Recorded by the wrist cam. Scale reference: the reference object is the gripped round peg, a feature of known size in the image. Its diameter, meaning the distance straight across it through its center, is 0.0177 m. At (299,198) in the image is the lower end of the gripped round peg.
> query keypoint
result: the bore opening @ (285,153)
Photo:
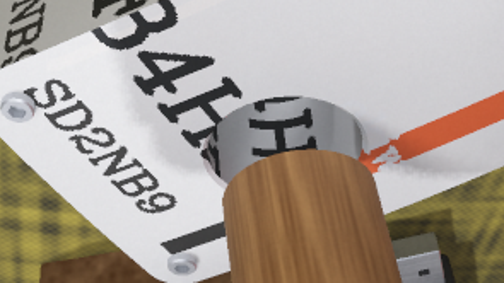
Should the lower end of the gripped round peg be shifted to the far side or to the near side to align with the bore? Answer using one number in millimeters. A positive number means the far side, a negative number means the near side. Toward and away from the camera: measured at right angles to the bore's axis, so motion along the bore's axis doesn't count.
1.7
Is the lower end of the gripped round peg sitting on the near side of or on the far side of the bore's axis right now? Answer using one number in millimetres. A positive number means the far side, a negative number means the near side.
-1.7
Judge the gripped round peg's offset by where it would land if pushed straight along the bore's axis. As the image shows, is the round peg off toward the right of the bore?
Yes
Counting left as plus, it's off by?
-0.9 mm
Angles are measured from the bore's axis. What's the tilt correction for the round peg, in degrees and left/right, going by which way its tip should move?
2° right
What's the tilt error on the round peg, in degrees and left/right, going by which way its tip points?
2° left
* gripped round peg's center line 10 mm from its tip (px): (313,269)
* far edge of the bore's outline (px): (292,199)
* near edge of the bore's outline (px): (278,100)
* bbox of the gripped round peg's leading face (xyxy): [222, 149, 375, 241]
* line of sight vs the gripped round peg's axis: 54°
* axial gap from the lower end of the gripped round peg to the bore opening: 8.6 mm
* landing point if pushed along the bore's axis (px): (291,143)
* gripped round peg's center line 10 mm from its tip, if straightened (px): (311,269)
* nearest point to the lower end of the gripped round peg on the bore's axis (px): (293,208)
